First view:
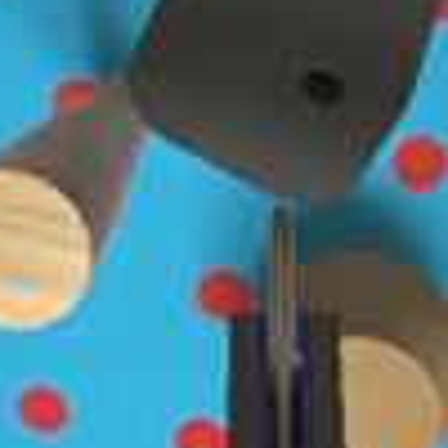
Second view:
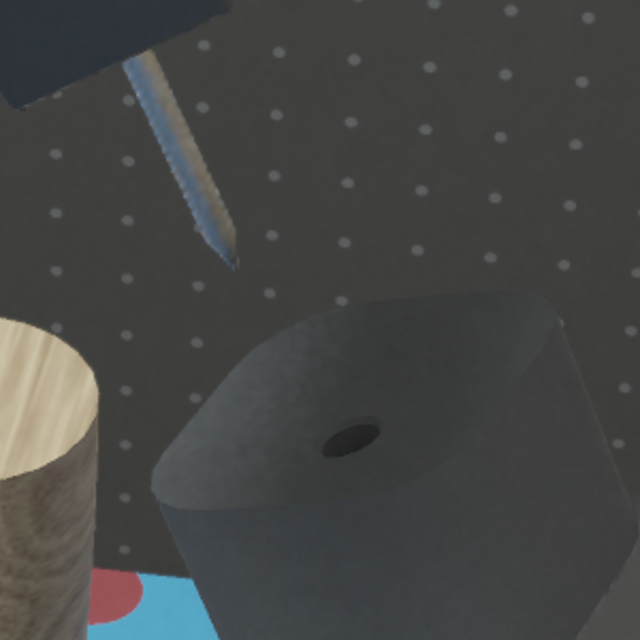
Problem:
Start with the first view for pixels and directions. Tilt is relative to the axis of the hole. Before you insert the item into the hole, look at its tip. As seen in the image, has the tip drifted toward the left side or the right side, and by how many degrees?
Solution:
The left side, 14.2 degrees
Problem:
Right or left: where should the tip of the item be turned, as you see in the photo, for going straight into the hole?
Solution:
right
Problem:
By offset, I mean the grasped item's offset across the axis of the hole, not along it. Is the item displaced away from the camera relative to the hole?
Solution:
Yes
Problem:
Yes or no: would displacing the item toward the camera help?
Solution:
Yes
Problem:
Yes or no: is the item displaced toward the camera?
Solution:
No
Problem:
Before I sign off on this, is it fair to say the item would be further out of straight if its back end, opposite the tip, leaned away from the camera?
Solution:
No
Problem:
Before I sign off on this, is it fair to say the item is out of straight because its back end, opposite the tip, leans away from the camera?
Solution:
No
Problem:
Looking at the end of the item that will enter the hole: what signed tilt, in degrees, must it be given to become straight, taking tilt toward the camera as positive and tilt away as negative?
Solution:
7.3°
